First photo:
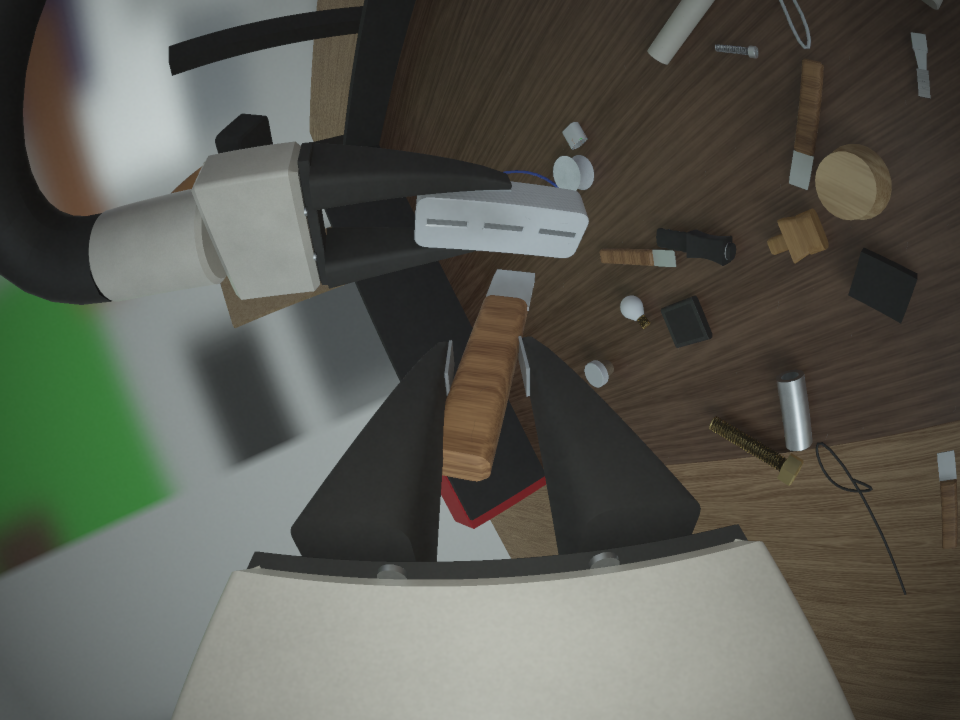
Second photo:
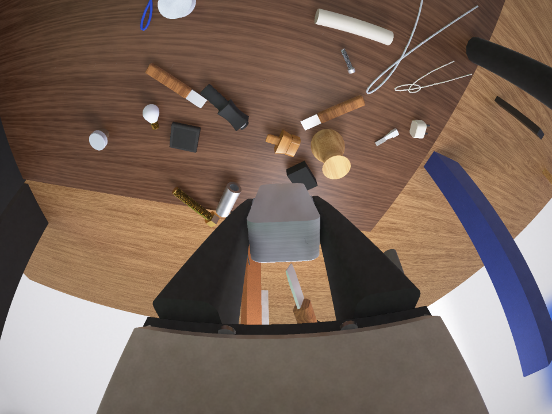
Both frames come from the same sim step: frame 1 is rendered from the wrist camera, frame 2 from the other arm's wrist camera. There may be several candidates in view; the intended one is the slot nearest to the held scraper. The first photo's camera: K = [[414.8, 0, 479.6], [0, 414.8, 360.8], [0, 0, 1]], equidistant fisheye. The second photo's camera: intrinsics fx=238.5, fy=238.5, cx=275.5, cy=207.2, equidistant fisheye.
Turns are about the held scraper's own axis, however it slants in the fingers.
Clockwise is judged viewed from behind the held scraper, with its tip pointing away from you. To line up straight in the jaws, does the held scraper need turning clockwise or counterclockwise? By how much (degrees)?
Counterclockwise, 2°

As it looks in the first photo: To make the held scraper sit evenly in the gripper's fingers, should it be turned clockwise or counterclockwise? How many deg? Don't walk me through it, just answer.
Counterclockwise, 2°

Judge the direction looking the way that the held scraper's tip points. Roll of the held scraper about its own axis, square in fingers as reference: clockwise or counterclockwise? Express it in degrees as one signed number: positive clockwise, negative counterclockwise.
2
